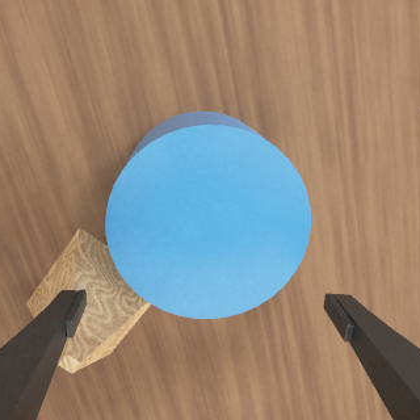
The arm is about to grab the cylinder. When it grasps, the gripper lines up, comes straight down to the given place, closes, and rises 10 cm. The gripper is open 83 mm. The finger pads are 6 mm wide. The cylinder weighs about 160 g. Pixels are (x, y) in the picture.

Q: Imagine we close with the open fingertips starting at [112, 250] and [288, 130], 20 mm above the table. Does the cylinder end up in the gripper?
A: Yes.
